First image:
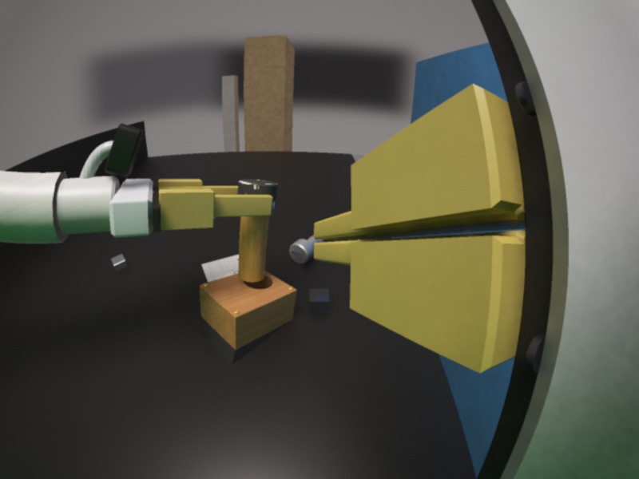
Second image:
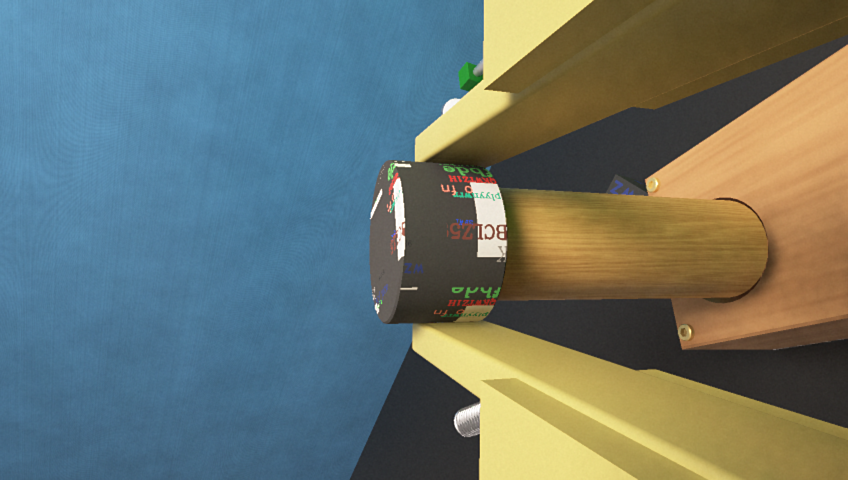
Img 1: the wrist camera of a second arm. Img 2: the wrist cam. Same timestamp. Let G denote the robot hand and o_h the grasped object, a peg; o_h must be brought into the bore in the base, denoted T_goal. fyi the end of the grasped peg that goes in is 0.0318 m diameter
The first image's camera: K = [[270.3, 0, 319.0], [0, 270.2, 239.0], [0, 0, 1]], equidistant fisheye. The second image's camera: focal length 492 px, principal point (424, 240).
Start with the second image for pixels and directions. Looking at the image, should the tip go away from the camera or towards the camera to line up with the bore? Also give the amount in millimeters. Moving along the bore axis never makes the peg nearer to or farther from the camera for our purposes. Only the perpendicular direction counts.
Away, 9.8 mm
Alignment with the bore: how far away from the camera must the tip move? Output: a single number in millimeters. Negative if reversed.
9.8
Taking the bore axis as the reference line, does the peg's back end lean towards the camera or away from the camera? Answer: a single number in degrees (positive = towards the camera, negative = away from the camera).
1
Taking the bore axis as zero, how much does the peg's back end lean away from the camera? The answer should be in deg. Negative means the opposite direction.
-1
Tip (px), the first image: (251, 275)
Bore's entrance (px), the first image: (258, 281)
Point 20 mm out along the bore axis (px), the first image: (259, 267)
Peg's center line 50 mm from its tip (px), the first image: (253, 236)
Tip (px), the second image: (721, 248)
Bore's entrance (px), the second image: (718, 250)
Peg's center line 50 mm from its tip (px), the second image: (589, 246)
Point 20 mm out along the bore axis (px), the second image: (671, 246)
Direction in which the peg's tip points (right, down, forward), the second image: [0.96, 0.02, 0.28]
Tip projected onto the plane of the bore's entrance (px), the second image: (743, 250)
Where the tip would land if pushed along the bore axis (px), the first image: (250, 282)
